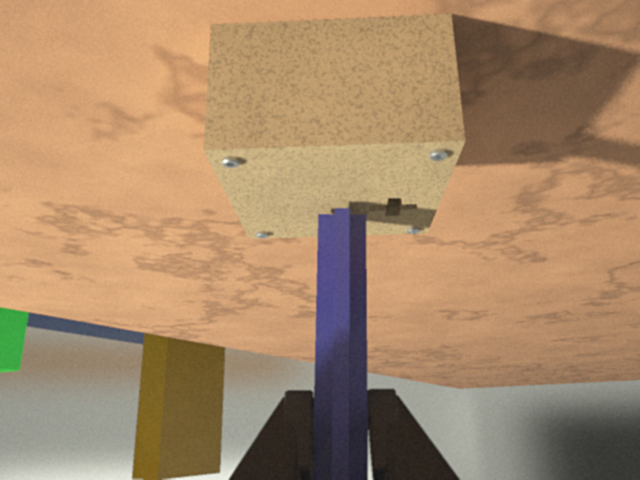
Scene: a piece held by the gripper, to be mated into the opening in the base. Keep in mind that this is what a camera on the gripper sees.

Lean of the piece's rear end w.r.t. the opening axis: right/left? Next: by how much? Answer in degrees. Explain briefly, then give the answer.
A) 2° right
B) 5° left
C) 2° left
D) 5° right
Tip at (342, 216)
50 mm back along its center line: (340, 387)
If it were straight, that would be at (347, 387)
The difference has a component of 6.4 px left
At about 3.65 px/mm, that's 6.4 / 3.65 = 1.8 mm
Its rear end leans asin(1.8 / 50) = 2° that way, so its tip points right
Answer: C
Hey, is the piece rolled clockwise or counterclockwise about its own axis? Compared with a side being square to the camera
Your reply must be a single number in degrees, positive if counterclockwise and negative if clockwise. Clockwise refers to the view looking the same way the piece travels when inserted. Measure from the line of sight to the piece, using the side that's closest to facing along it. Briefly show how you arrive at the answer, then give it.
Across its tip, its midline runs from (318, 216) to (366, 217)
Square to the camera, that would run from (318, 216) to (366, 217)
So it's rolled about 0°
Answer: 0
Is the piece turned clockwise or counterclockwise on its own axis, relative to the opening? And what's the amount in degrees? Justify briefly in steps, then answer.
Across its tip, its midline runs from (318, 216) to (366, 217)
Matched to the opening, that would run from (318, 216) to (366, 216)
So it's rolled about 1° clockwise
Answer: clockwise, 1°
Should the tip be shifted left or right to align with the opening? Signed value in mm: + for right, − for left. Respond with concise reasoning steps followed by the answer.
Tip at (342, 216), opening at (393, 207)
Gap along the axis ≈ 2.6 mm
Pushed straight in, it lands at (341, 208)
Its miss has a component of 52.0 px left
Scale that way ≈ 3.31 px/mm
Offset = 52.0 / 3.31 = 15.7 mm
Answer: 15.7
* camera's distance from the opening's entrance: 17.1 cm
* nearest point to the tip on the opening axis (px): (394, 215)
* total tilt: 2°
